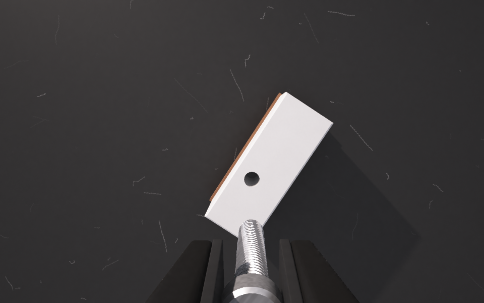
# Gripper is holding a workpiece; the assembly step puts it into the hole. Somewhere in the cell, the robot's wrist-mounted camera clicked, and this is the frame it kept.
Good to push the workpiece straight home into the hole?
Yes. It's lined up and straight, so guide it straight in.
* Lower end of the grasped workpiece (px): x=251, y=230
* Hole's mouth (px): x=251, y=179
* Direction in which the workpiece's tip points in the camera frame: [0.02, -0.11, 0.99]

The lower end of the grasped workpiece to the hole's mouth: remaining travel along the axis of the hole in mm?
Can't tell exactly when looking along the axis: about 60 to 76 mm. A side view would help.
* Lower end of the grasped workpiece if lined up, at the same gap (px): x=251, y=229
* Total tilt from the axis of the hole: 0°
